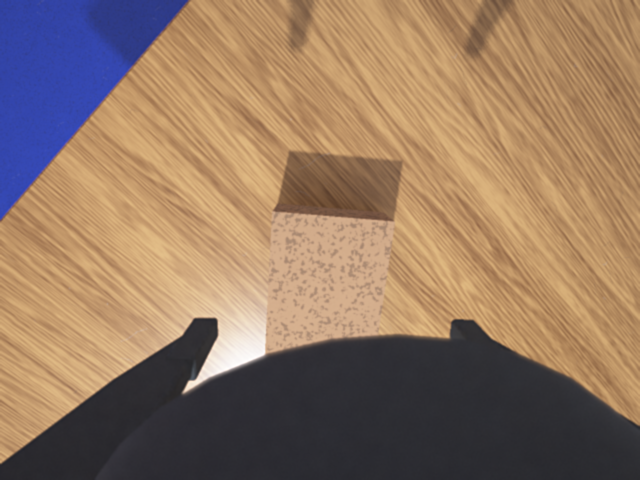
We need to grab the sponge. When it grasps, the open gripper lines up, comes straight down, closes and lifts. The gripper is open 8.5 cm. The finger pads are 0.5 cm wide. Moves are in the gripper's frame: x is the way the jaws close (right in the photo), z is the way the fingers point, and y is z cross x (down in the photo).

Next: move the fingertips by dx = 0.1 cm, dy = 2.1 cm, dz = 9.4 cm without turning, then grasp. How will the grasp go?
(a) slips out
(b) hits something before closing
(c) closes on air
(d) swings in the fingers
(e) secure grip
e

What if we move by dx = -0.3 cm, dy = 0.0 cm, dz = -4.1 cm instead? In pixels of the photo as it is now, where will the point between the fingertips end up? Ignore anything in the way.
[333, 415]

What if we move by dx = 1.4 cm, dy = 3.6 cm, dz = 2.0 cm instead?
[360, 376]

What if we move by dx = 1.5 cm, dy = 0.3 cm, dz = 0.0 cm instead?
[374, 334]

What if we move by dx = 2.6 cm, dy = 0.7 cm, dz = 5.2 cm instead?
[376, 289]

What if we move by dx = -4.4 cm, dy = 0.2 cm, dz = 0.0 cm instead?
[216, 331]

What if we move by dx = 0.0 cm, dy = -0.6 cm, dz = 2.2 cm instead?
[332, 288]

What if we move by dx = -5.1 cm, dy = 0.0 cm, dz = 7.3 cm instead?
[239, 261]

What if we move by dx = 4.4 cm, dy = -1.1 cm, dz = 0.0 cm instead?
[458, 300]
